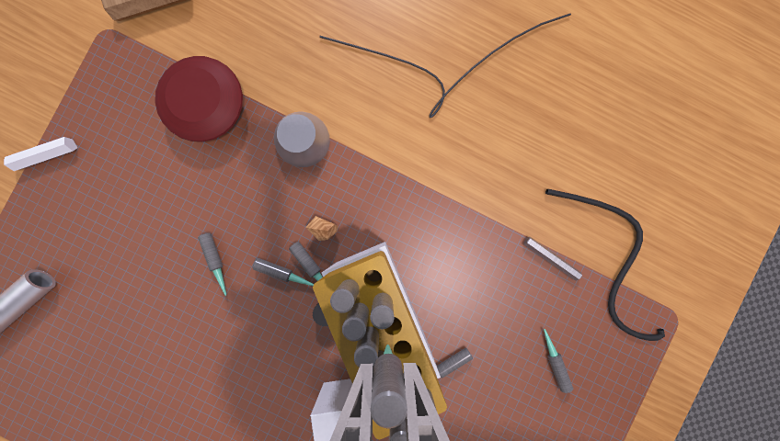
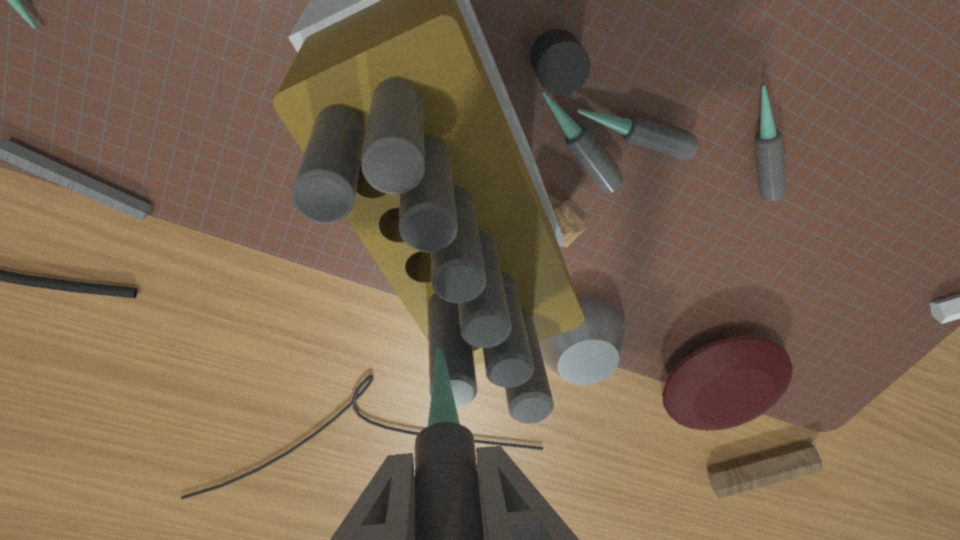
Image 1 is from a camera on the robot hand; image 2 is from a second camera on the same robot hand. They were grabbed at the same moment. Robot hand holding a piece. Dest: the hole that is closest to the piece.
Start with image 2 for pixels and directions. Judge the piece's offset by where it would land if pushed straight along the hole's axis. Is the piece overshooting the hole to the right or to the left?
right
